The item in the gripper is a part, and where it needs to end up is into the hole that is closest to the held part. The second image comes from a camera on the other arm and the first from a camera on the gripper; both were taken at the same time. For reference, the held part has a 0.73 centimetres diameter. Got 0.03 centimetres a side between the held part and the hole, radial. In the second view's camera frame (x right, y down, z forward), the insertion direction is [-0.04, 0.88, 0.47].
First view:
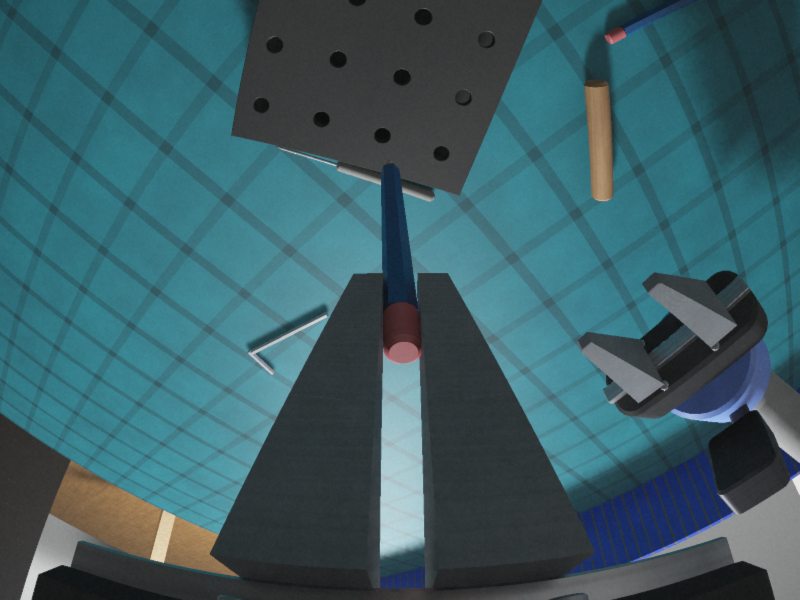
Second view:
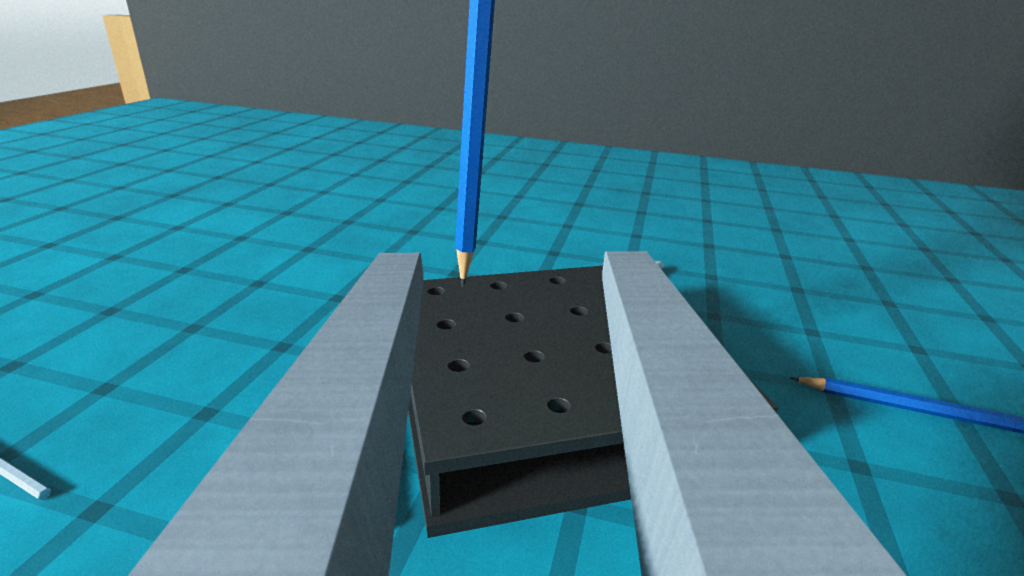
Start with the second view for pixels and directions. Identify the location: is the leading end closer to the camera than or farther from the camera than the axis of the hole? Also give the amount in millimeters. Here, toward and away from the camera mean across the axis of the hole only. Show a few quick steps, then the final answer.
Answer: The second view: leading end at [462, 286], hole at [458, 365]
The first view: leading end at [389, 160], hole at [382, 135]
Let g be the gap along the axis, d the offset away from the second view's camera, and s the offset to the right in the second view
s ≈ 1.7 mm
In the second view it looks 27.9 mm out along the axis: 0.81 g + 0.59 d = 27.9
In the first view it looks 3.4 mm across the axis (right is positive): -0.91 d + 0.41 s = 3.4
Solving: g = 36.6 mm, d = -3.0 mm
Answer: 3.0 mm closer
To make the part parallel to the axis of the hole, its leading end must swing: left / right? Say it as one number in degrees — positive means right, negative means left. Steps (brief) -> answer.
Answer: Leading end at [462, 286]
50 mm back along its center line: [472, 148]
If it were straight, that would be at [463, 147]
The difference has a component of 9.4 px right
At about 3.15 px/mm, that's 9.4 / 3.15 = 3.0 mm
Its rear end leans asin(3.0 / 50) = 3° that way, so its leading end points left
Answer: 3
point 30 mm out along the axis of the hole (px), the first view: [381, 155]
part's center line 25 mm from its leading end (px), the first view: [390, 179]
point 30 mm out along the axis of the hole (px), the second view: [458, 298]
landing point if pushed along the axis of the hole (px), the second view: [462, 369]
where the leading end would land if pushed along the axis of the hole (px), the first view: [389, 135]
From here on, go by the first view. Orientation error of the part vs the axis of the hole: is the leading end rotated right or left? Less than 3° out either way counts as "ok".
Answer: ok
